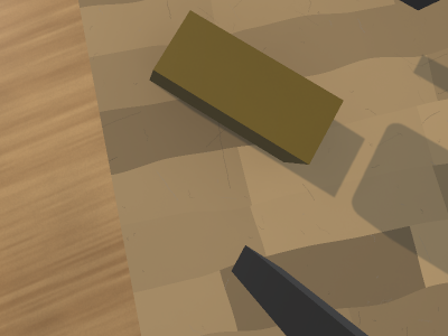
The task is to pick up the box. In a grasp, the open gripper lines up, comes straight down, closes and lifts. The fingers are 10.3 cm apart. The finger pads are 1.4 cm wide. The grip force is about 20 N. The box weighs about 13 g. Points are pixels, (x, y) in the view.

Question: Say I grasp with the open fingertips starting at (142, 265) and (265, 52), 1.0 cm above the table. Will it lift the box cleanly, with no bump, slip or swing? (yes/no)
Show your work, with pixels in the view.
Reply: Way in: clear.
The fingers overlap it by 1.6 cm from their tips.
Width at the pads: 2.8 cm
Once gripped, the pads press on it head-on.
Weight: about 13 g
Center of mass: (238, 89), 0.3 cm horizontally from the middle of where it's gripped
The pads can hold that.
Answer: yes
